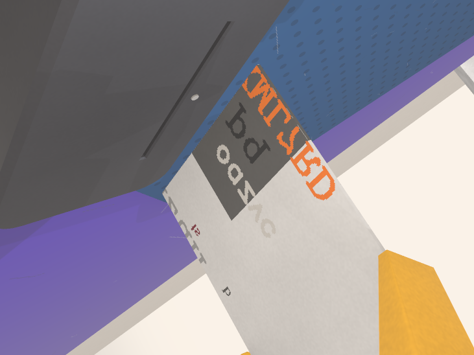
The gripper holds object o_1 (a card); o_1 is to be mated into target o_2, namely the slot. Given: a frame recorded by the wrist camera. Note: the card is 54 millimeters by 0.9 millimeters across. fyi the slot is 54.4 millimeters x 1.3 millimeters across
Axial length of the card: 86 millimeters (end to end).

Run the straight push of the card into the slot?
Yes. It's lined up and straight, so guide it straight in.
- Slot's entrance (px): (181, 99)
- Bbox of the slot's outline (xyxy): [142, 26, 230, 157]
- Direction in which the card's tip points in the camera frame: [-0.55, -0.78, 0.29]
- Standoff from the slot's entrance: 12 mm
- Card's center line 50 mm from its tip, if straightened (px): (317, 322)
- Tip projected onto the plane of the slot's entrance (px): (182, 98)
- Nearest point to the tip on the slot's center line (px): (204, 136)
